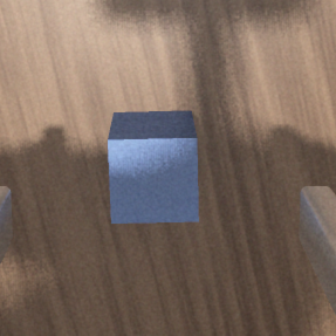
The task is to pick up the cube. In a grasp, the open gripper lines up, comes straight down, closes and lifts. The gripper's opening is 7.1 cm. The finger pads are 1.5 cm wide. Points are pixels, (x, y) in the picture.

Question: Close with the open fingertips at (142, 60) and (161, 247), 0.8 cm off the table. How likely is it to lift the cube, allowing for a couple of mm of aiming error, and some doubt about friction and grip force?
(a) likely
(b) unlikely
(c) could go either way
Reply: a
